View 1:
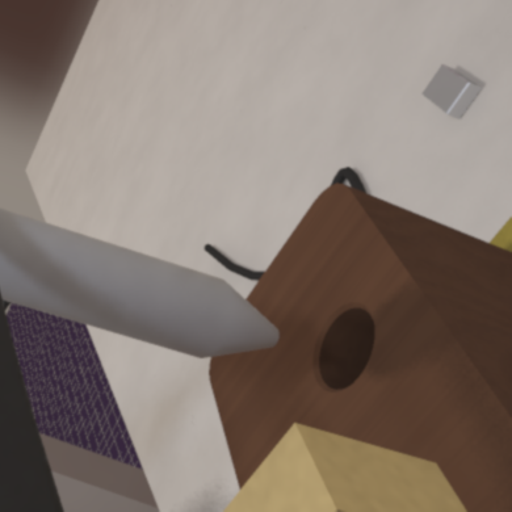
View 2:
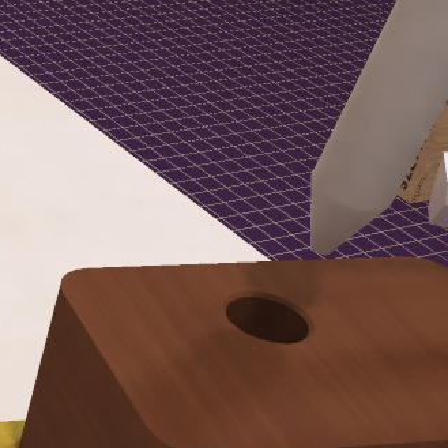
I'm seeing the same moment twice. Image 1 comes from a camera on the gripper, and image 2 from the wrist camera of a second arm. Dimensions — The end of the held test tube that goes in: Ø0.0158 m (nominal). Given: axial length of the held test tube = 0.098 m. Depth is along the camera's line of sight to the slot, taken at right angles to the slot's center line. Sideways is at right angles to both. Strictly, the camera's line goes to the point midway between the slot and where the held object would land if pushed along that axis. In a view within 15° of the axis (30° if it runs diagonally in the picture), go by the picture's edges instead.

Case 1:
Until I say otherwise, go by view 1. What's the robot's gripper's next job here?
Tilt the held test tube's tail end 3.3° up in the image and 5.2° away from the camera, pivoting on its tip. Move the held test tube 3.2 mm up in the image and 4.4 mm away from the camera. Then guide it straight in.
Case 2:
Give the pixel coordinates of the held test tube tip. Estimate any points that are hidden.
(272, 337)
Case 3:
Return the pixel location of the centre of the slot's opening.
(342, 346)
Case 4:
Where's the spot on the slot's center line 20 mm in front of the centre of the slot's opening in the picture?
(254, 313)
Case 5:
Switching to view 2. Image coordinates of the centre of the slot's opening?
(268, 316)
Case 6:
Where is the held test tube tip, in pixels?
(319, 249)
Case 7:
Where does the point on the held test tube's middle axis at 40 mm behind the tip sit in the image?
(413, 68)
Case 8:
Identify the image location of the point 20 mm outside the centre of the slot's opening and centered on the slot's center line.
(299, 236)
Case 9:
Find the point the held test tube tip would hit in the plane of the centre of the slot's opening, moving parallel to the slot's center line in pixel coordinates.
(292, 317)
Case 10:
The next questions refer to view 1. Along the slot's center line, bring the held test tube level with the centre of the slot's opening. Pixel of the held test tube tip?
(349, 366)
